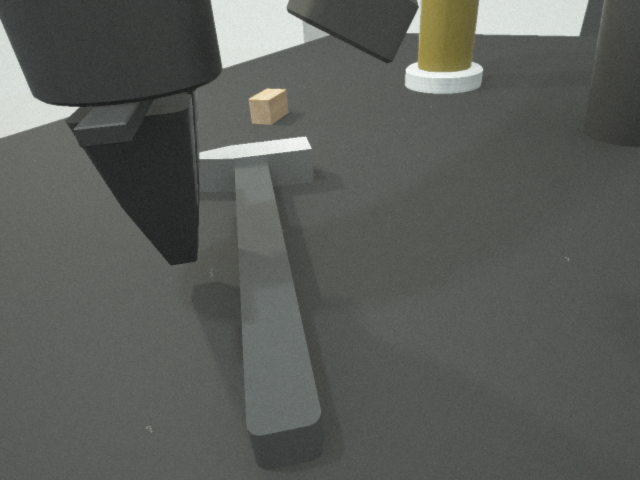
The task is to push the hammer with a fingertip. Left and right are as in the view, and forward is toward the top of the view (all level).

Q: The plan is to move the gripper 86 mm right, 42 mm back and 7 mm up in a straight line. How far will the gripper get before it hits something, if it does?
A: About 25 mm
